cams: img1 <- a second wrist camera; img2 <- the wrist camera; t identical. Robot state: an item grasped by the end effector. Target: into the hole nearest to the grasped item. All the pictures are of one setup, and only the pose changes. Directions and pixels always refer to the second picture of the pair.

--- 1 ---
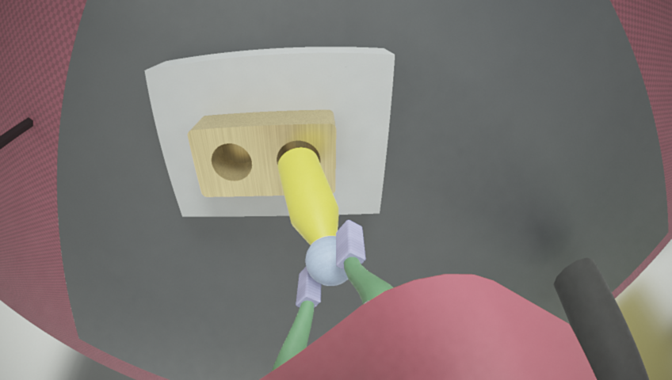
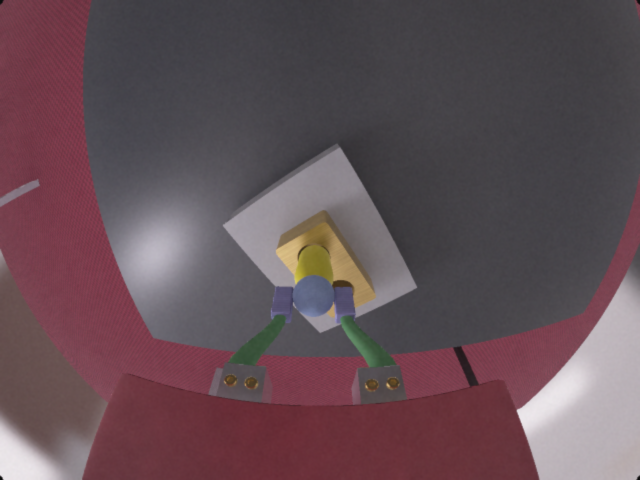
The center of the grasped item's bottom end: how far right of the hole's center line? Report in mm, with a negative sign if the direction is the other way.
1
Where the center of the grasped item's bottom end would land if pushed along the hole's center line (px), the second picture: [314, 257]

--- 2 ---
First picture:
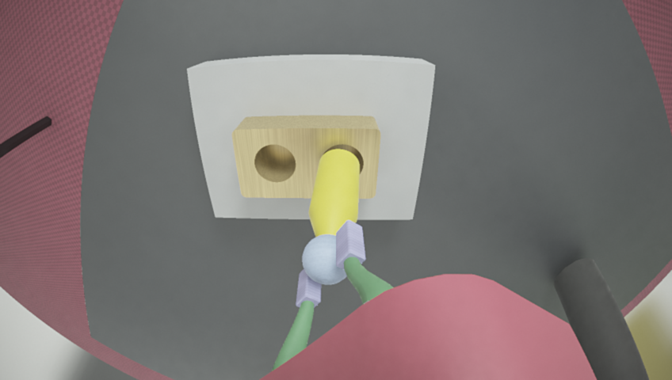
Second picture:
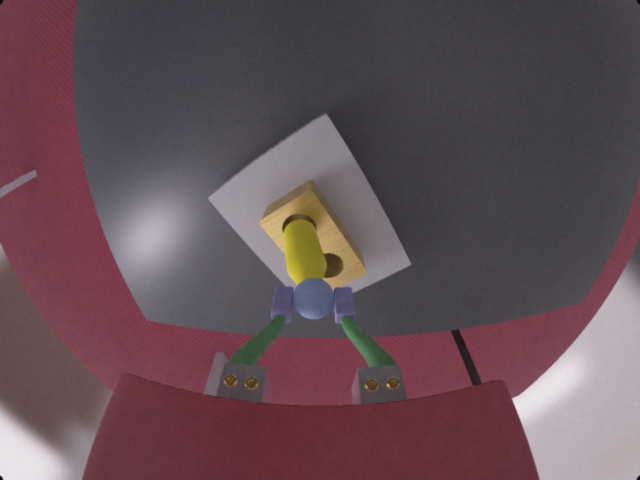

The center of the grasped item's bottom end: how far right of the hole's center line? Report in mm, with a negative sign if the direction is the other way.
1
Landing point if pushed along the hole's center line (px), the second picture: [300, 231]

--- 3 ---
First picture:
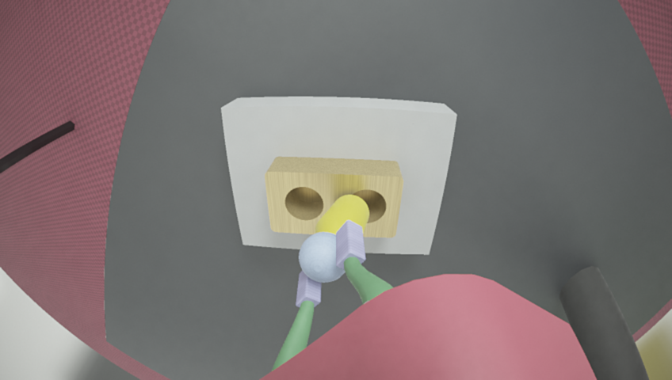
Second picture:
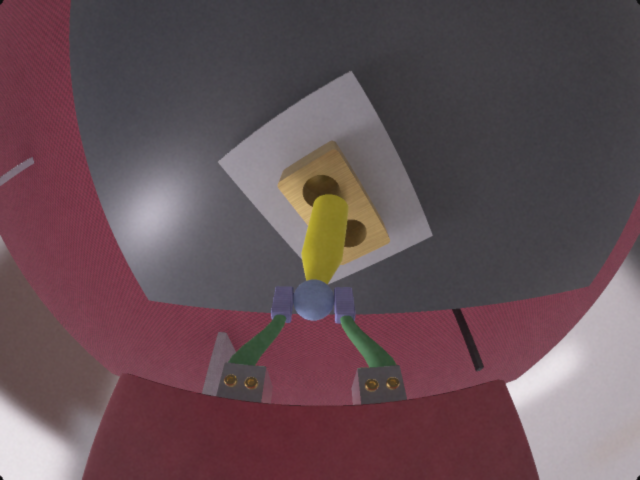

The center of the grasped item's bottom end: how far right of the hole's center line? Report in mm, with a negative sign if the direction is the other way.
6
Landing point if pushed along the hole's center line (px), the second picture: [330, 202]

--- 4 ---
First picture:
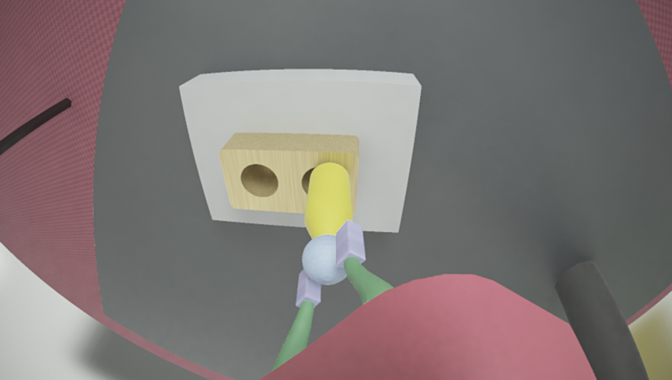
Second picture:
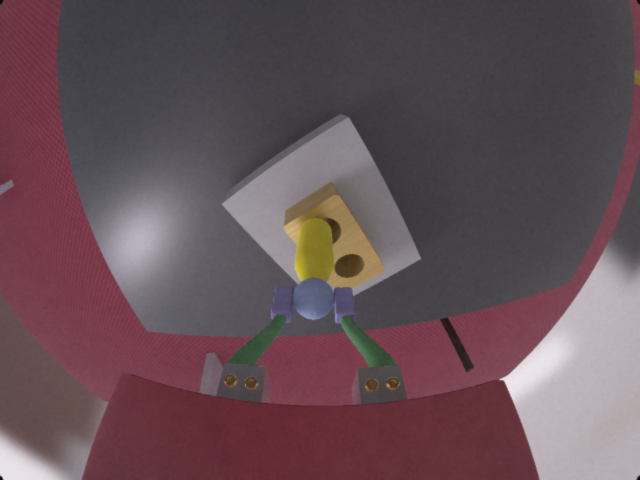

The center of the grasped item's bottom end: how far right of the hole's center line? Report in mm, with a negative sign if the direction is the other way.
-7
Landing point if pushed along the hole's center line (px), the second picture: [315, 231]

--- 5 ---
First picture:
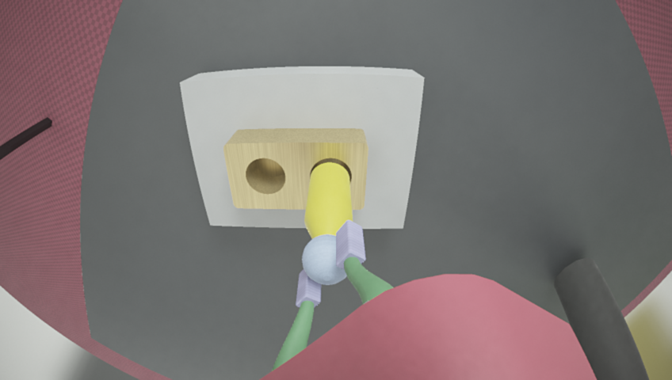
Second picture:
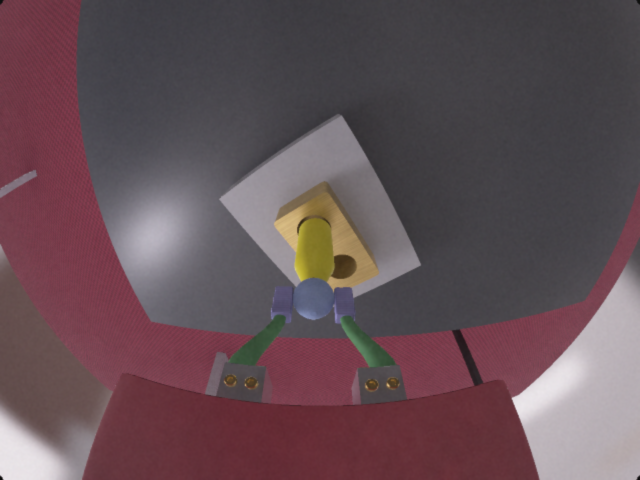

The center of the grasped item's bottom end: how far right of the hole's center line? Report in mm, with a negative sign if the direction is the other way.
1
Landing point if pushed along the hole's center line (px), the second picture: [315, 230]

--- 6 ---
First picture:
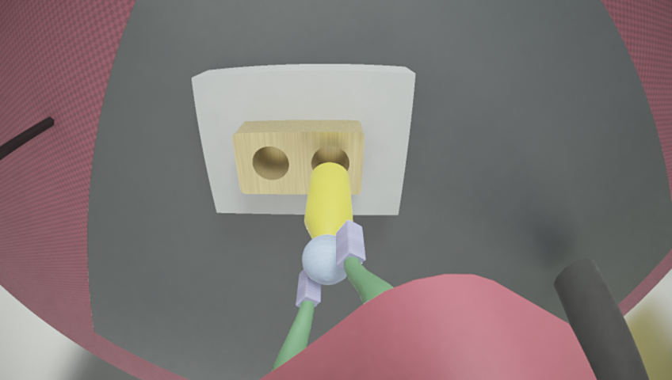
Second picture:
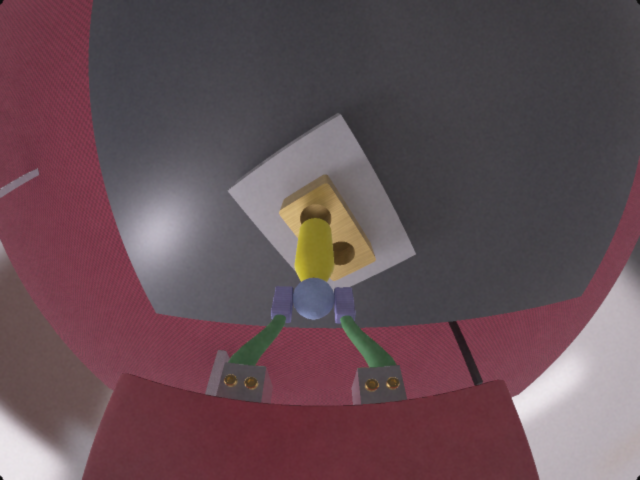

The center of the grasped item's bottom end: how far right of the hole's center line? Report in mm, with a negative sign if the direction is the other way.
0
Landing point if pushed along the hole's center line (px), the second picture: [315, 218]
